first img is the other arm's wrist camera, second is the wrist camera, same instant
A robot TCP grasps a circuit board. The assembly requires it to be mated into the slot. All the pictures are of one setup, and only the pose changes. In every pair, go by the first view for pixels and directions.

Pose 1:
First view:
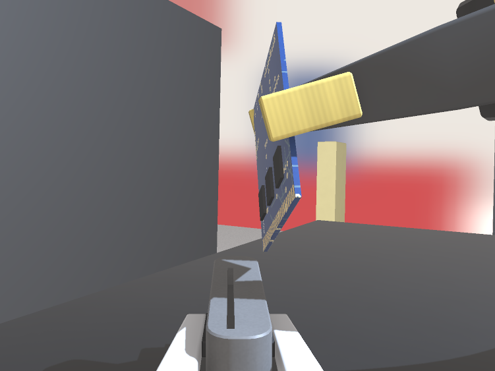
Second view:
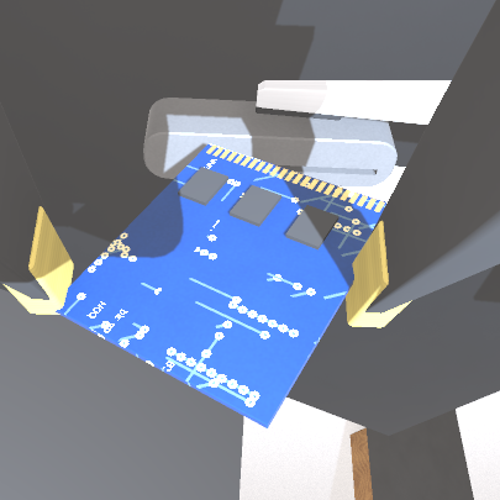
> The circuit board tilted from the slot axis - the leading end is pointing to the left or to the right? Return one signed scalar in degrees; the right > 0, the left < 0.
4
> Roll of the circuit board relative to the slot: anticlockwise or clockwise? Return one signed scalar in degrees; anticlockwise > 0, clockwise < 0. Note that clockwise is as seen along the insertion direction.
6
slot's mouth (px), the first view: (230, 292)
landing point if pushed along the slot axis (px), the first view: (278, 291)
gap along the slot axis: 19.0 mm

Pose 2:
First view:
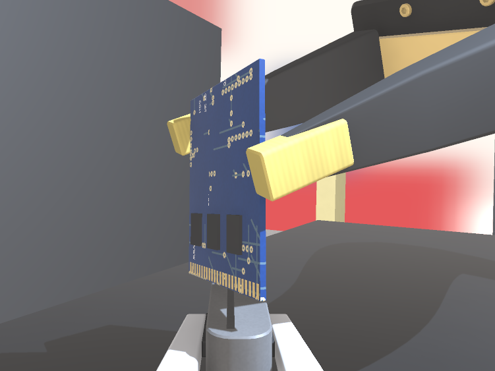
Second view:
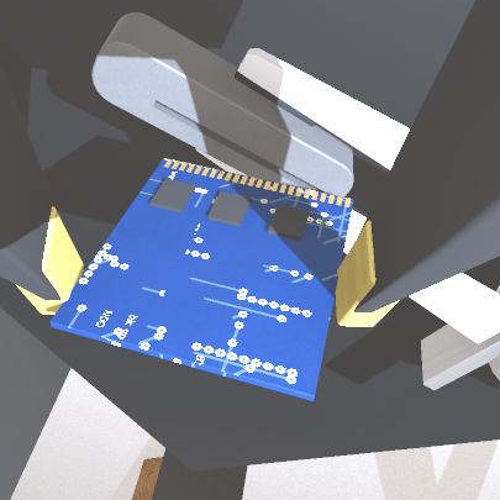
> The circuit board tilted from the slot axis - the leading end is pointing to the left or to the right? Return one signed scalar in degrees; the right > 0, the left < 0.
0
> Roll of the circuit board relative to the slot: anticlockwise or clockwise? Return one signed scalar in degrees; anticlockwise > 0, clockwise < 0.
25
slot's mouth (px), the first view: (230, 292)
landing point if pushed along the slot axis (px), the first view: (220, 299)
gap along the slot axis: 4.3 mm

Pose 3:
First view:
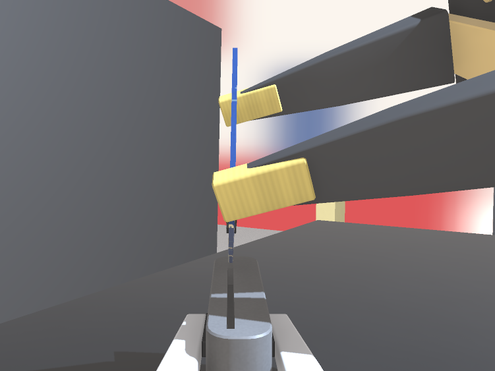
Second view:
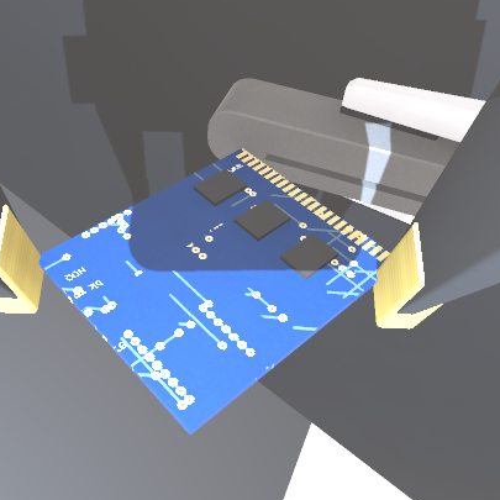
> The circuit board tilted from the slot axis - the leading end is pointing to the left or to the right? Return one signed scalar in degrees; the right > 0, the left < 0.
-1
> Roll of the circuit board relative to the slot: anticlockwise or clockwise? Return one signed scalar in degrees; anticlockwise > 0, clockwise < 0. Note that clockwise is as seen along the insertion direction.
0
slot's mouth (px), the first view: (230, 292)
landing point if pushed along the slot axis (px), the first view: (231, 282)
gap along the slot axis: 11.3 mm

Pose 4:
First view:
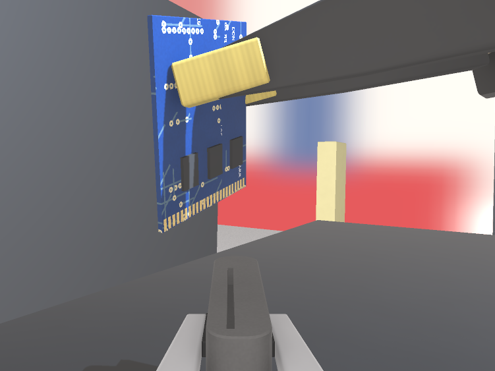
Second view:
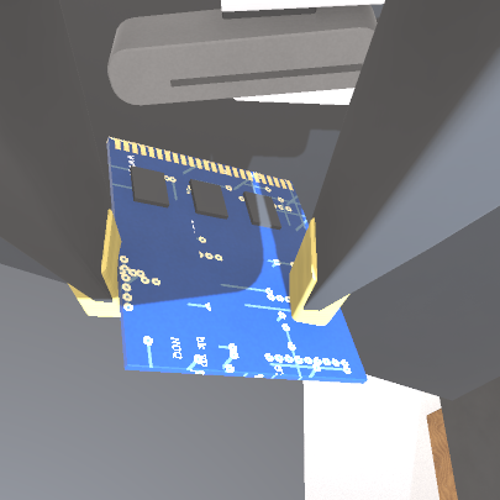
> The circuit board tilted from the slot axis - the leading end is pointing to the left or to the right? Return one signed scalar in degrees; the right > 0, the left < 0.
1
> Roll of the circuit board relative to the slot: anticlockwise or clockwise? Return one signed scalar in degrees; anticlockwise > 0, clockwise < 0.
-31
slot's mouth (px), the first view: (230, 292)
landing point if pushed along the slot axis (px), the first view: (208, 276)
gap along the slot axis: 23.5 mm
